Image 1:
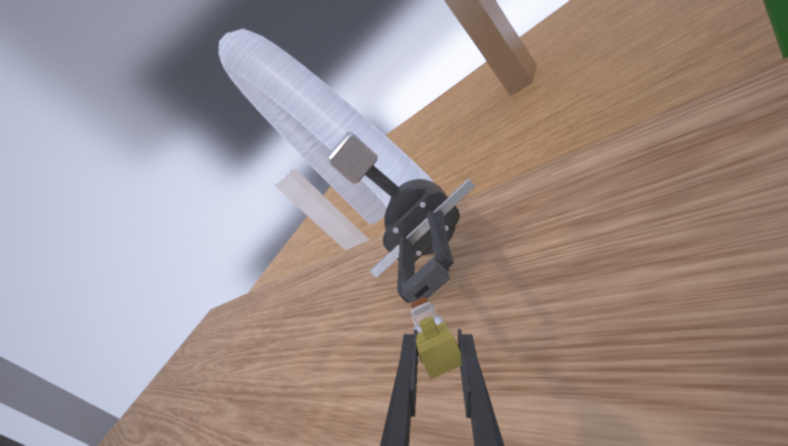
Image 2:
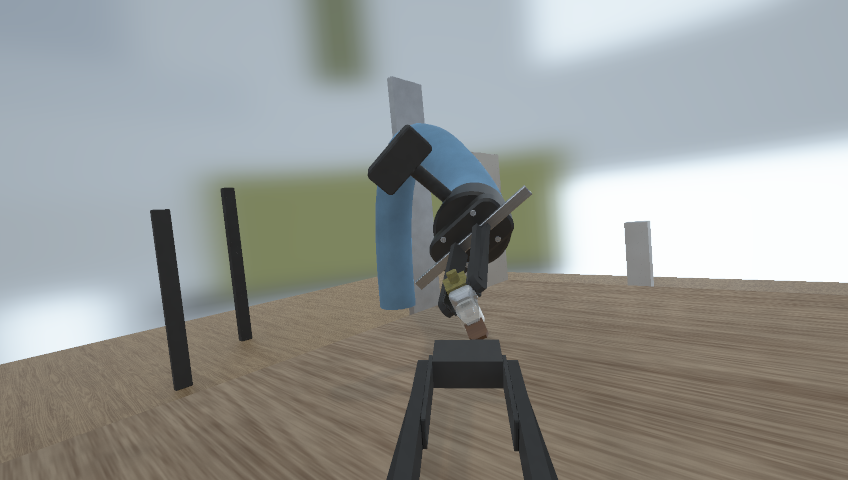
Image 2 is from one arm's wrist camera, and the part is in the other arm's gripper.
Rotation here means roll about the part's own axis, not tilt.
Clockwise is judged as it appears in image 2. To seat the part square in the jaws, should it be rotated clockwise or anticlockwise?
Anticlockwise

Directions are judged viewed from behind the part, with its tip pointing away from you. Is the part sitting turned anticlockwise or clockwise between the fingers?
Anticlockwise

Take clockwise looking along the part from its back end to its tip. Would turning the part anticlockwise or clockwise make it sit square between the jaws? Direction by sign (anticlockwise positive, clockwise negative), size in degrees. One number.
-21

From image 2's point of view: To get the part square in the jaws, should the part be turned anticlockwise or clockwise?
Anticlockwise
